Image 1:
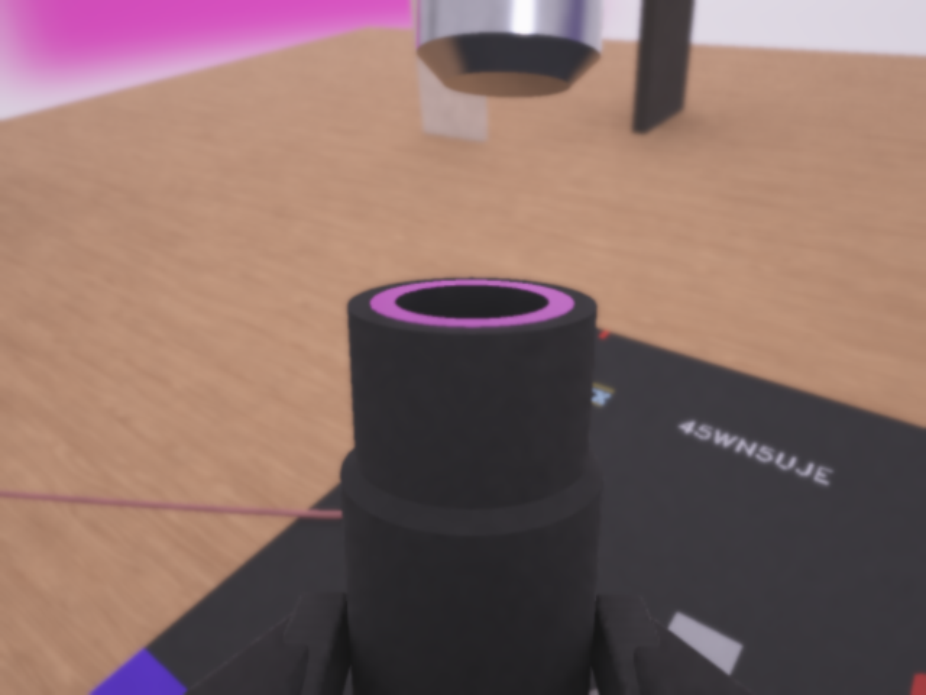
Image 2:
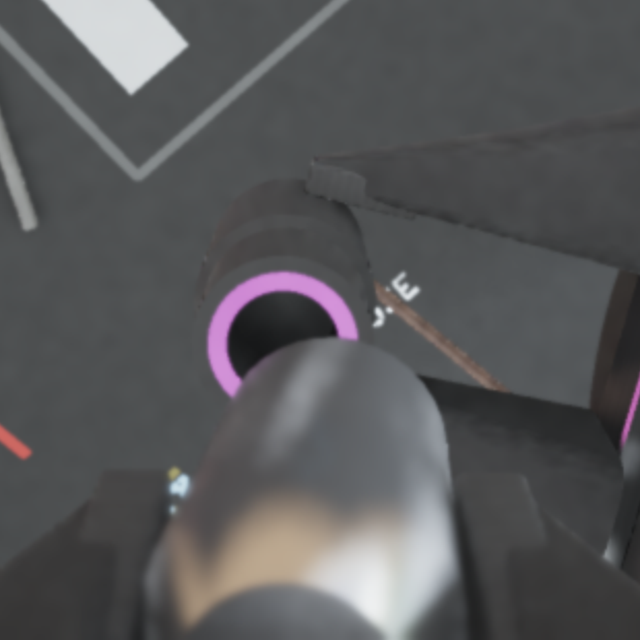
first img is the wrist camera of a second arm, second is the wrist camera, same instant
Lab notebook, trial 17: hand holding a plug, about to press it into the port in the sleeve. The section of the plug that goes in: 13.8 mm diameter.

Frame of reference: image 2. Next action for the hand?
Tilt the plug's back end 6° right and 4° away from the camera, pivoting on its tip. Shift the plug 6.6 mm left and 0.9 mm away from the camera. Then slide it straight in.
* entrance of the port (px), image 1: (471, 300)
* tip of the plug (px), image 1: (506, 86)
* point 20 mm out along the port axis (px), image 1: (472, 66)
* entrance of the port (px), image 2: (283, 345)
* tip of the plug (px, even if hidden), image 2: (341, 395)
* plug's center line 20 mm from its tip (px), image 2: (327, 476)
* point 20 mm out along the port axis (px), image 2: (279, 413)
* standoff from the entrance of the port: 18.0 mm
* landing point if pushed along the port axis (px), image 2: (336, 336)
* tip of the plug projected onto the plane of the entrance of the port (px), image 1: (502, 317)

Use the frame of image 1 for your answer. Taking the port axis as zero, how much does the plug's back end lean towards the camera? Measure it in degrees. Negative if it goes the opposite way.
-6

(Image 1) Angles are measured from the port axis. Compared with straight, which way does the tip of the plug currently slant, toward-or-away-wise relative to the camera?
Toward the camera
